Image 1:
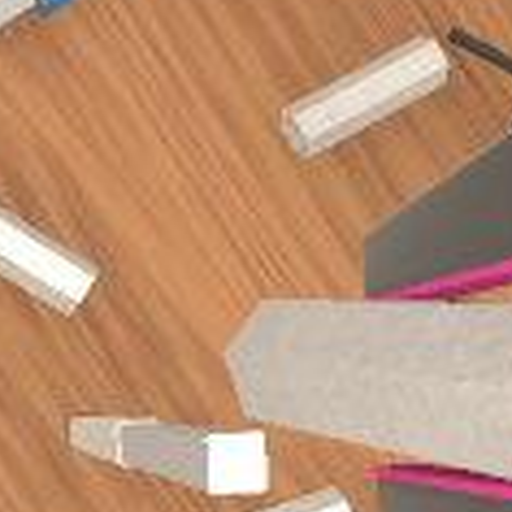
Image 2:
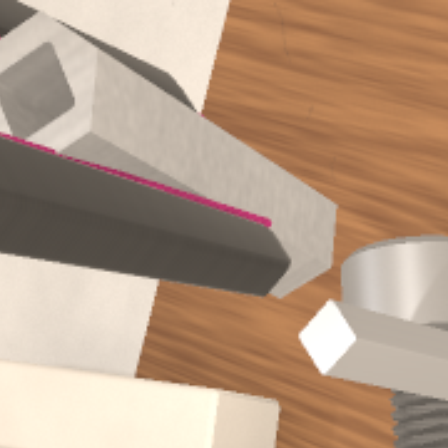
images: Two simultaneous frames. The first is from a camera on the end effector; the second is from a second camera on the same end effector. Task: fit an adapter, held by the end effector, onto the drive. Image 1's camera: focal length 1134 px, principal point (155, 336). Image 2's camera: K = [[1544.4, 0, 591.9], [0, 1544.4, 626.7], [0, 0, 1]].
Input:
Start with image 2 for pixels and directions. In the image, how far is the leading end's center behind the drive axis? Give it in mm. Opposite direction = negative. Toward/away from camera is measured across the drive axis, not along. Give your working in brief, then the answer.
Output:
Image 2: leading end at (286, 237), drive at (327, 337)
Image 1: leading end at (282, 363), drive at (237, 463)
Let g be the gap along the axis, d the offset away from image 2's camera, and s the offset downward in image 2
s ≈ -9.7 mm
In image 2 it looks 6.7 mm out along the axis: 0.67 g + 0.74 d + 0.03 s = 6.7
In image 1 it looks 2.6 mm out along the axis: 0.24 g - 0.74 d - 0.63 s = 2.6
Solving: g = 3.8 mm, d = 6.0 mm
Final answer: +6.0
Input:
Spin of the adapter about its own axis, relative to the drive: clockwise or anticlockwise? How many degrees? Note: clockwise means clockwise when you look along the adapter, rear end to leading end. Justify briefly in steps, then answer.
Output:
Across its leading end, its midline runs from (239, 266) to (334, 207)
Matched to the drive, that would run from (244, 275) to (329, 197)
So it's rolled about 11° clockwise
Final answer: 11° clockwise
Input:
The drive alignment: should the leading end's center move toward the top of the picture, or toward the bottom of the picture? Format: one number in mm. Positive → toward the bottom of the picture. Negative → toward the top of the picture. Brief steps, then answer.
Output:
Leading end at (286, 237), drive at (327, 337)
Gap along the axis ≈ 3.8 mm
Pushed straight on, it lands at (309, 244)
Its miss has a component of 85.1 px toward the top of the picture
Scale that way ≈ 8.81 px/mm
Offset = 85.1 / 8.81 = 9.7 mm
Final answer: +9.7
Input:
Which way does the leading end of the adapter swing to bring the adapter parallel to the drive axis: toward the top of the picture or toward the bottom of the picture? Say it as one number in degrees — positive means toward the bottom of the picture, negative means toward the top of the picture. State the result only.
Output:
-7
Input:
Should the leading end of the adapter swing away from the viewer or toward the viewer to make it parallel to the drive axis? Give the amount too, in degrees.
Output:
12° toward
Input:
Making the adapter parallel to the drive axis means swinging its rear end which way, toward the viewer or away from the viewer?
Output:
away
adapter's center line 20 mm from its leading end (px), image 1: (390, 376)
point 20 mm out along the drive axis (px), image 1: (289, 473)
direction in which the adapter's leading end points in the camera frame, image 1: [-0.37, -0.04, 0.93]
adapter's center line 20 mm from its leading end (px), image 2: (188, 180)
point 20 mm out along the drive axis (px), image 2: (198, 306)
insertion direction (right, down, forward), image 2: [0.52, 0.00, 0.85]
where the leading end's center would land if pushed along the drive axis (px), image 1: (273, 364)
